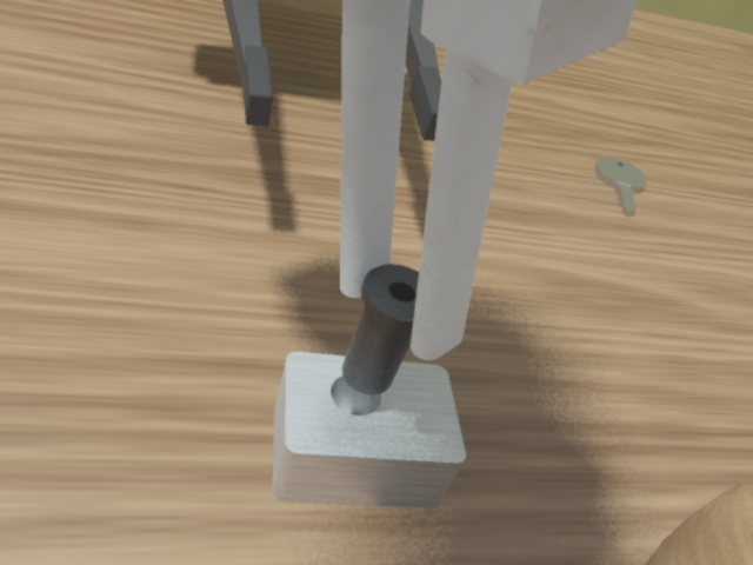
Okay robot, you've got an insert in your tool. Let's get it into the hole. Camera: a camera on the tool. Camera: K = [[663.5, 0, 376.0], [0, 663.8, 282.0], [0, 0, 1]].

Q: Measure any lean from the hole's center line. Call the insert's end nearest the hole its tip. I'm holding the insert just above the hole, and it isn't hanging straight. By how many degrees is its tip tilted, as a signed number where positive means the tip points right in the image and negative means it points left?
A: -2°
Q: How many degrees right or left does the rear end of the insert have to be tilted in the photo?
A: 2° left.
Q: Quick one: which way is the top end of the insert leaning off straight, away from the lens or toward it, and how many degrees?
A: Toward the lens, 2°
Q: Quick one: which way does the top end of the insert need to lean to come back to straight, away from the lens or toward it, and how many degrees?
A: Away from the lens, 2°
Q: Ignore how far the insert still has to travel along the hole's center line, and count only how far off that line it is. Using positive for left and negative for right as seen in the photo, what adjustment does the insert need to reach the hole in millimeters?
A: +1 mm
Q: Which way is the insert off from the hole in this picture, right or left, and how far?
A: Right, 1 mm
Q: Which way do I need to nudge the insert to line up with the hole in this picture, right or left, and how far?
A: Left, 1 mm
